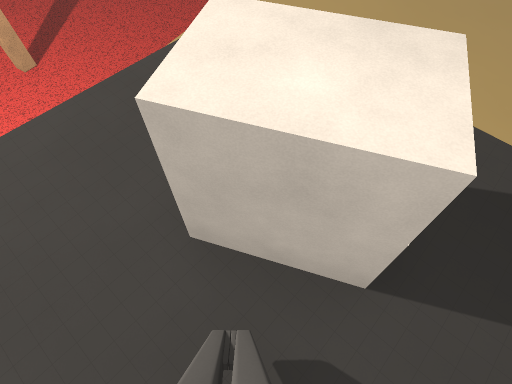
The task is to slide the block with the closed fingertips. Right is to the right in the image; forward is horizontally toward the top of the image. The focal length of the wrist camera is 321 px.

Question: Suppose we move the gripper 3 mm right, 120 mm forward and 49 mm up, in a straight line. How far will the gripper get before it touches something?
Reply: About 43 mm
